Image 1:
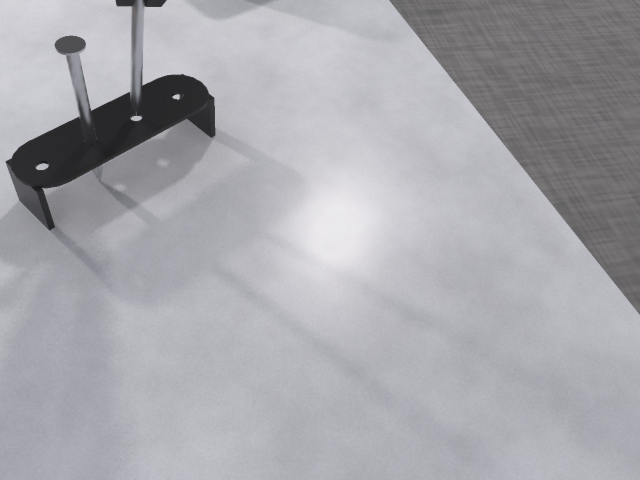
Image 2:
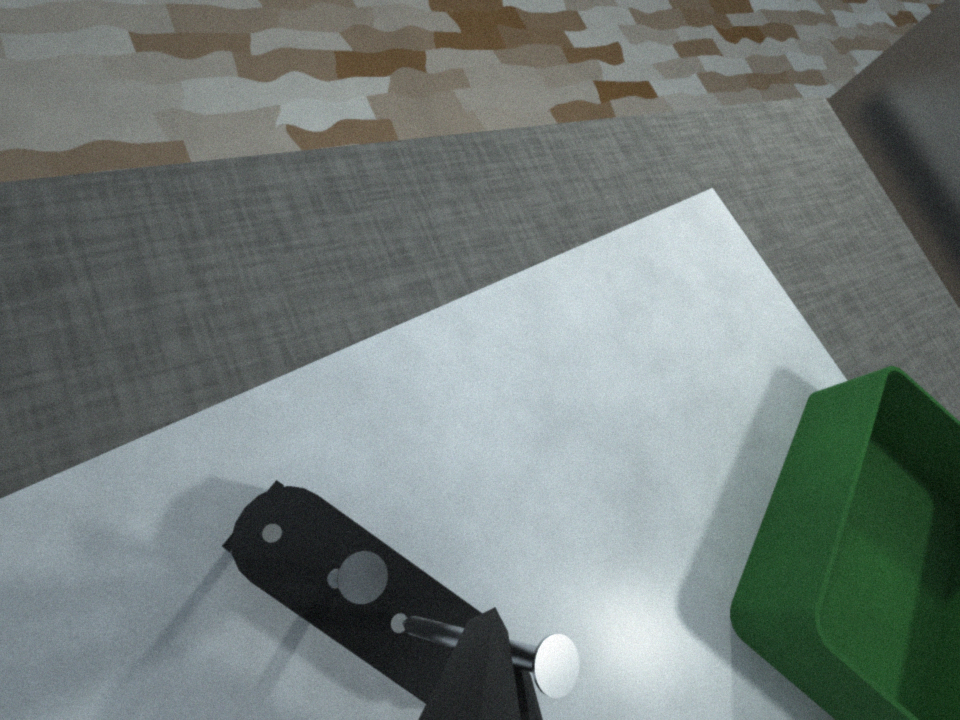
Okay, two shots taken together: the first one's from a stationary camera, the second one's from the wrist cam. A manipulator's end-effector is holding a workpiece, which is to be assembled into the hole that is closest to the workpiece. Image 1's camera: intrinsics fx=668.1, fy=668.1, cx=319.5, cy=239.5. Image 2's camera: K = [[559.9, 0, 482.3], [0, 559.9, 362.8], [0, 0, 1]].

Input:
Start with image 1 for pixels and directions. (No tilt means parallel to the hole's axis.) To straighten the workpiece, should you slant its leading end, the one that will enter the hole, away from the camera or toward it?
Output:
away
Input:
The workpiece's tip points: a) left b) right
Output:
a
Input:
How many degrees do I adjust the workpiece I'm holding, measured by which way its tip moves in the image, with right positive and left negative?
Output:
8°
